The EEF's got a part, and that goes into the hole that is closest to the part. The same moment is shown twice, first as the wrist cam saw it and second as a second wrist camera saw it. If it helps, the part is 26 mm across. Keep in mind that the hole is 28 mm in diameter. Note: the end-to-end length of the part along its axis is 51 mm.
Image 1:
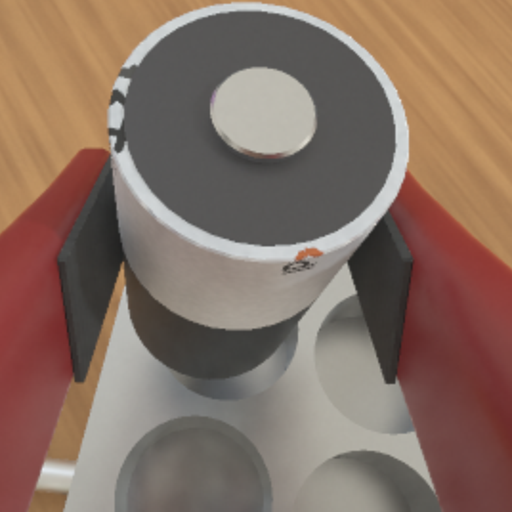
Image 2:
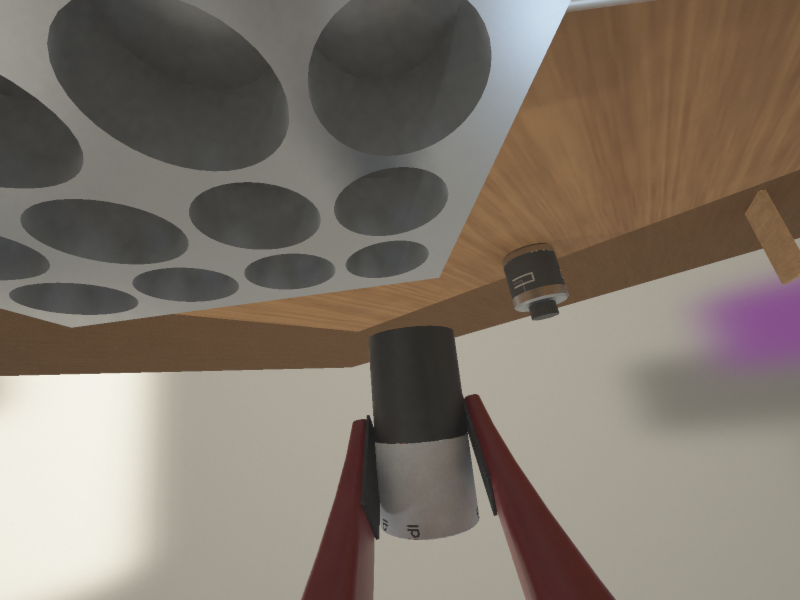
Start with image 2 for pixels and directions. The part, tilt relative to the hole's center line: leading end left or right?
Right
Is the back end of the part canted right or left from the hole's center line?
Left
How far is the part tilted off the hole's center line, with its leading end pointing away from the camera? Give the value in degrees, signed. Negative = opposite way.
0
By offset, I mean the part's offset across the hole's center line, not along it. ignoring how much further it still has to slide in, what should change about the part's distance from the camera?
make it farther
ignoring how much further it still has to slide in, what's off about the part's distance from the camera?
it's too close
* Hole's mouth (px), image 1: [227, 327]
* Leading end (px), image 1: [211, 296]
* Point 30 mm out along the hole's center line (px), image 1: [233, 276]
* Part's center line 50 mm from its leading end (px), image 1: [262, 118]
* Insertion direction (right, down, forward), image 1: [-0.03, 0.40, 0.92]
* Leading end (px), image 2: [410, 334]
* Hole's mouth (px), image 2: [387, 261]
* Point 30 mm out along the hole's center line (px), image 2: [403, 349]
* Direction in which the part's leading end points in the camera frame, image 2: [-0.09, -0.96, 0.27]
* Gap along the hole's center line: 26 mm
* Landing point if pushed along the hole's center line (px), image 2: [396, 256]
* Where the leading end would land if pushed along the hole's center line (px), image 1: [210, 337]
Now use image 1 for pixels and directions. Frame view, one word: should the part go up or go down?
up
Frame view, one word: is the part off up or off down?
down
